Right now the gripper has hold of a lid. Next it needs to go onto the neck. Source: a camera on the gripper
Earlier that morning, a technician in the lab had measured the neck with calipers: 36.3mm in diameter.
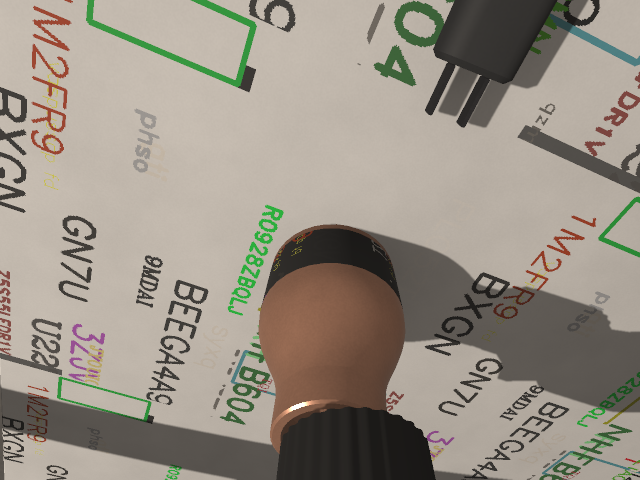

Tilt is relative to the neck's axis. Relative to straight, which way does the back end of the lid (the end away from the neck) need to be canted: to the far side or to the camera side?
Camera side
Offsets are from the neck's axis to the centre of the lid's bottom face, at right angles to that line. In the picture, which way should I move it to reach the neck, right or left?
left
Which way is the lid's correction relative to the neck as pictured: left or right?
Left
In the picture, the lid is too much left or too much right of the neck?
Too much right
